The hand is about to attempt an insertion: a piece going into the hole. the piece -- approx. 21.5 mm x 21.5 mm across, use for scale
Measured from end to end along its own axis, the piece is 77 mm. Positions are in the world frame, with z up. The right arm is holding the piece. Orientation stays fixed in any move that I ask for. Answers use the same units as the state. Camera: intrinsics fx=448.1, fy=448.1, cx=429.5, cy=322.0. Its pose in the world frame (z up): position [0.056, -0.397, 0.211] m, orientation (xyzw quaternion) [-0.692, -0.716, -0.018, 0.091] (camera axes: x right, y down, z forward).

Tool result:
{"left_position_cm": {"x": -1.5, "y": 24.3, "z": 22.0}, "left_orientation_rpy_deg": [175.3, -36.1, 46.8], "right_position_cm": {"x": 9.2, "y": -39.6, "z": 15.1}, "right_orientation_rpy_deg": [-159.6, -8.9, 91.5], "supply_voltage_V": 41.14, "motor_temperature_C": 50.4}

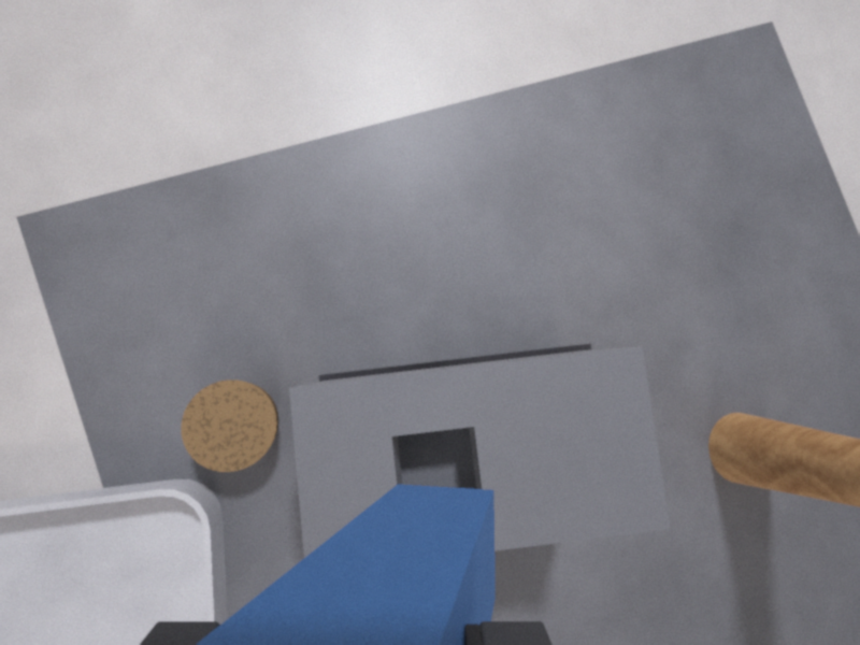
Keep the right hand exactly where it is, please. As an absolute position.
{"x": 9.2, "y": -39.6, "z": 15.1}

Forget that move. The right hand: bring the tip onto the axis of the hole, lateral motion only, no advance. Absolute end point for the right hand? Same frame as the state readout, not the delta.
{"x": 8.7, "y": -39.7, "z": 15.1}
